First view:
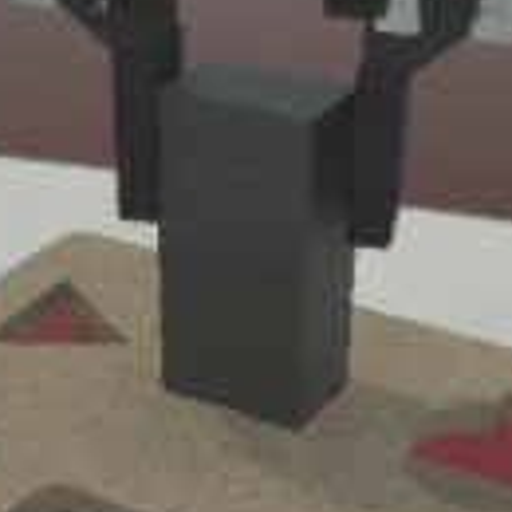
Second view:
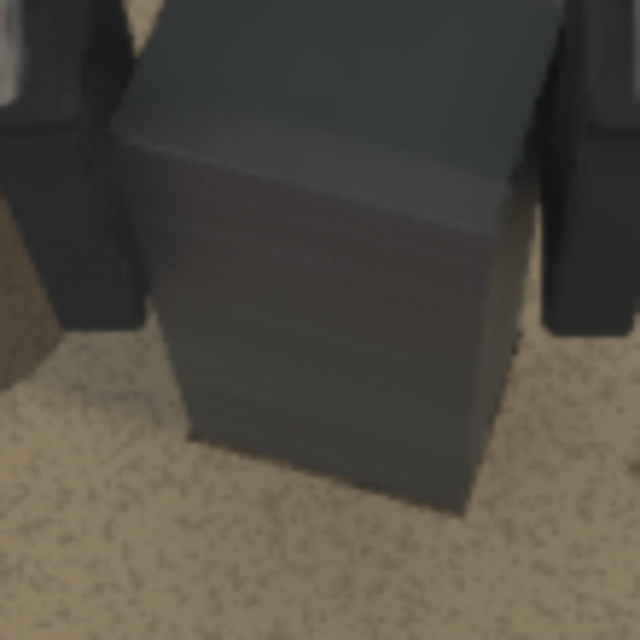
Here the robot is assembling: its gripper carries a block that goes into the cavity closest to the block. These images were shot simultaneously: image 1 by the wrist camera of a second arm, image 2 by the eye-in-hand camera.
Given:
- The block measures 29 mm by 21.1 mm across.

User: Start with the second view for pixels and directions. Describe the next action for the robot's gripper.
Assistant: It's lined up and straight, so push it straight in.

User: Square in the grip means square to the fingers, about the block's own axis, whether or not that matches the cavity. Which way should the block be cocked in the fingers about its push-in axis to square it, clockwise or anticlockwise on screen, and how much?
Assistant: anticlockwise, 16°

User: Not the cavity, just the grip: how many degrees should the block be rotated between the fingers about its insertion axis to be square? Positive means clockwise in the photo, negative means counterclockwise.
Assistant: -16°
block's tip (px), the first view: (255, 382)
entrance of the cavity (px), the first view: (256, 383)
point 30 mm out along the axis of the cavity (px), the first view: (259, 243)
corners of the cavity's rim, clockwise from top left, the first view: (158, 389), (216, 336), (351, 377), (300, 436)
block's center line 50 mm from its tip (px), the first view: (260, 137)
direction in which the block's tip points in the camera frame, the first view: [-0.03, 0.86, 0.51]
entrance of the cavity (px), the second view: (355, 384)
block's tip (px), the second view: (356, 382)
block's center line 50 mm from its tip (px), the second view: (344, 131)
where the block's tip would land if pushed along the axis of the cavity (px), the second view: (356, 384)
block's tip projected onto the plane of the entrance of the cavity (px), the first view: (255, 383)
